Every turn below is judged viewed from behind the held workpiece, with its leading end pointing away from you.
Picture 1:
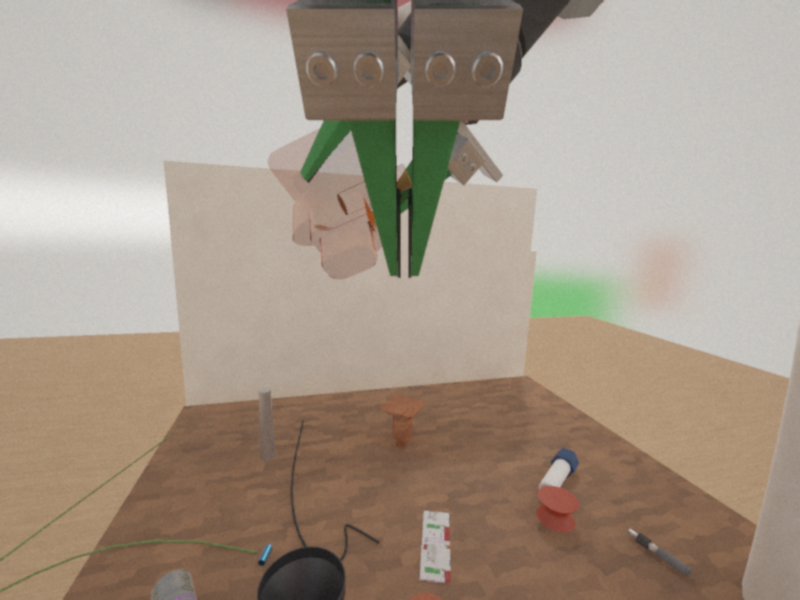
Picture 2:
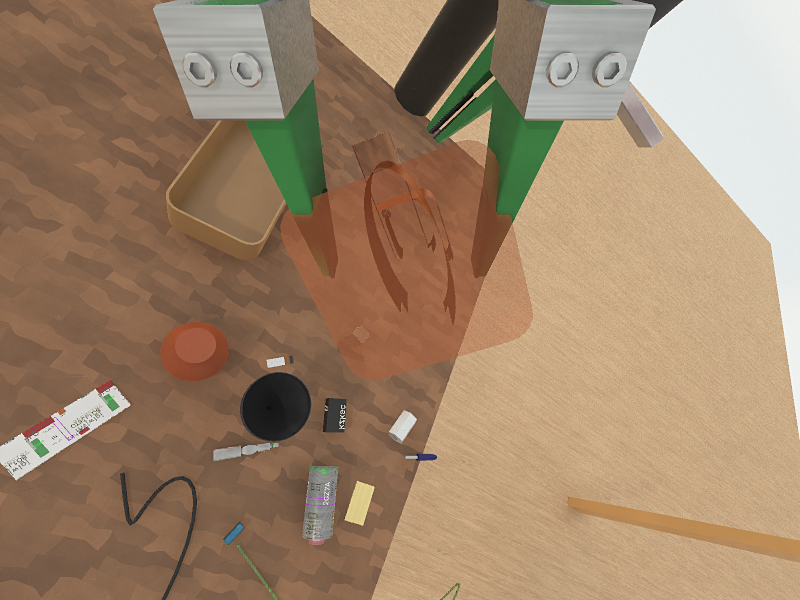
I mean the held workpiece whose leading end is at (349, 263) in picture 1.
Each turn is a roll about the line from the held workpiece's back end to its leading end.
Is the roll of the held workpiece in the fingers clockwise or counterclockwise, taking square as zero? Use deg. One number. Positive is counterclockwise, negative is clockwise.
20
